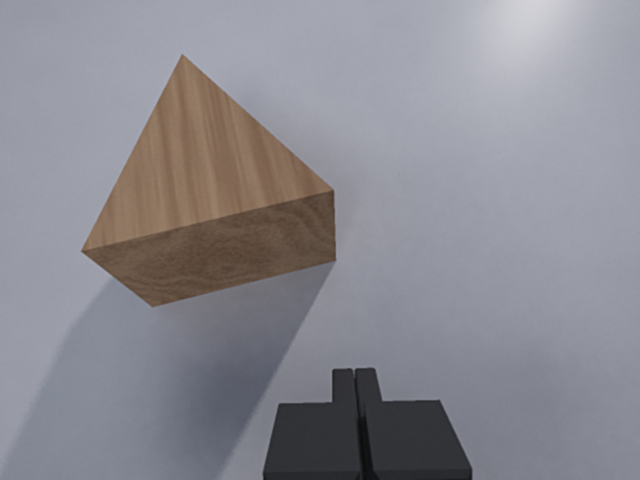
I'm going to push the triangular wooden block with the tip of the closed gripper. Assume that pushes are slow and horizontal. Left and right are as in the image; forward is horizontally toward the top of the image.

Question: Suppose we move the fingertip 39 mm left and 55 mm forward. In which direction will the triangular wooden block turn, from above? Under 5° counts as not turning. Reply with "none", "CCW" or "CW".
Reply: none

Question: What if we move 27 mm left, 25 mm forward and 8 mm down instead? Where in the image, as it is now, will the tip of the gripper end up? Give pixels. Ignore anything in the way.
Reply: (263, 324)
